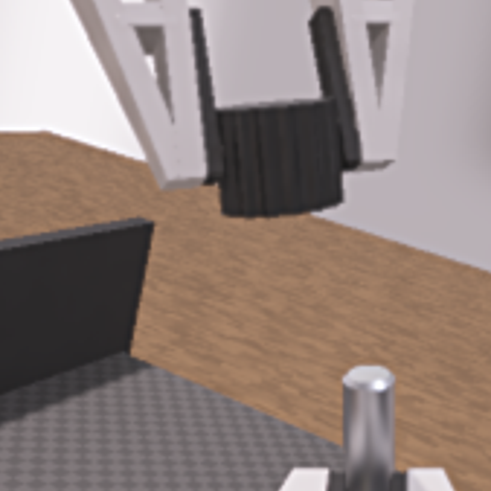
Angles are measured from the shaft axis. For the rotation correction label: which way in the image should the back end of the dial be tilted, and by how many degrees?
Right, 4°
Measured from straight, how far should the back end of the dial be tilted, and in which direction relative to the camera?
4°, toward the camera
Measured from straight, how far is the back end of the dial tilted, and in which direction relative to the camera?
4°, away from the camera
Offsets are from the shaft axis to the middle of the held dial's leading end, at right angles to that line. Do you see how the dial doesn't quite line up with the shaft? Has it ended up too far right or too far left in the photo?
It's ended up too far left.
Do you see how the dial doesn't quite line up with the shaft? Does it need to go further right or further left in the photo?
It needs to go further right.
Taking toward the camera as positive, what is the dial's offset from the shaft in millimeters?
2.0 mm
